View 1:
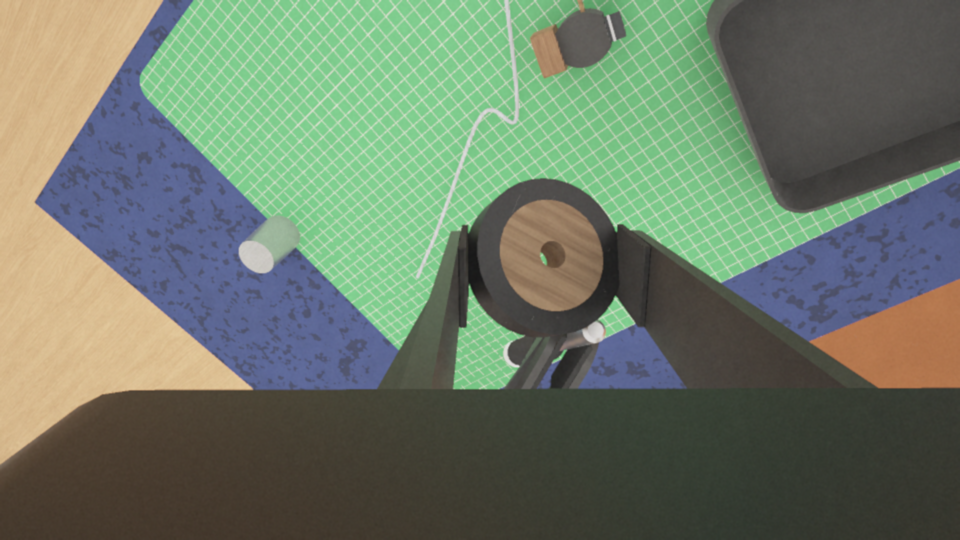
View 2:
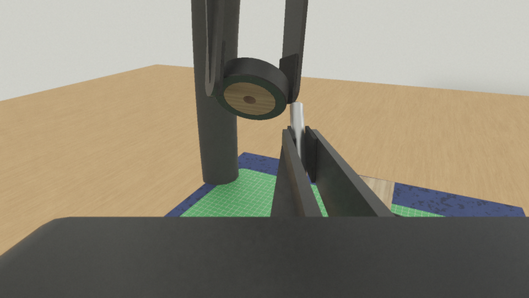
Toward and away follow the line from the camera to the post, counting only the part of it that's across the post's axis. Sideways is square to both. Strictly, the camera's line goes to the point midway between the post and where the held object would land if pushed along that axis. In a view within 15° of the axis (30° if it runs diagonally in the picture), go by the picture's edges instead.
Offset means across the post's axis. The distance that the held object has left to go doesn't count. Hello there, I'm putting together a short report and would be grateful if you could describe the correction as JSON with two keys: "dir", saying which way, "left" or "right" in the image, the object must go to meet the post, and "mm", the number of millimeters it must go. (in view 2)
{"dir": "right", "mm": 29.9}
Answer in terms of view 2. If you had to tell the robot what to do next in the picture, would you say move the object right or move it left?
I'd say move it right.
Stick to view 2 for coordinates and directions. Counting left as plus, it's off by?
29.9 mm
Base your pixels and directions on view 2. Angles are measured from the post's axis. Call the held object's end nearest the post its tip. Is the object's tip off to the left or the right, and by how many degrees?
The left, 10°
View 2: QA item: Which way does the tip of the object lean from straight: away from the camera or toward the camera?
The tip leans 4° toward the camera.
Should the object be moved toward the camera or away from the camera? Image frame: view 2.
toward the camera
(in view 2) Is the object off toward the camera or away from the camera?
away from the camera
